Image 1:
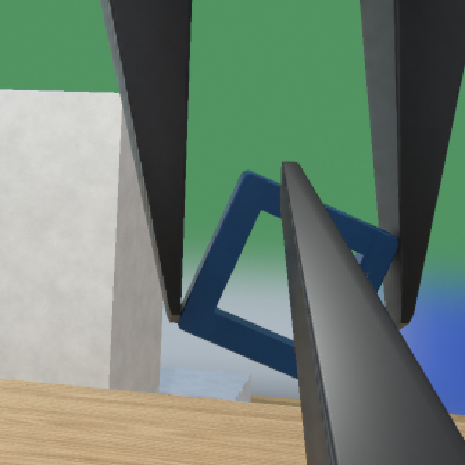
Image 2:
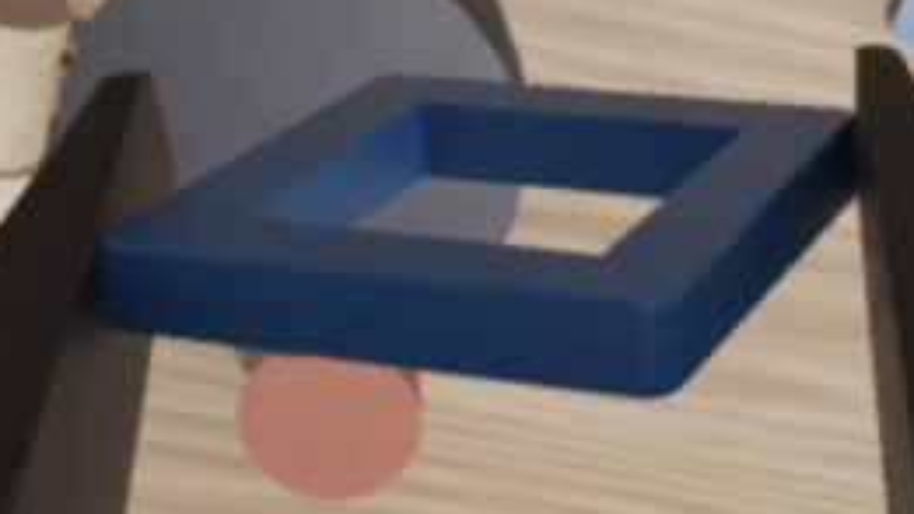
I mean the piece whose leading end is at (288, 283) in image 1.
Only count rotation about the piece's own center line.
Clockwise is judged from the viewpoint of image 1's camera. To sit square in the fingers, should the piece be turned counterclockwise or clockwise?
Counterclockwise
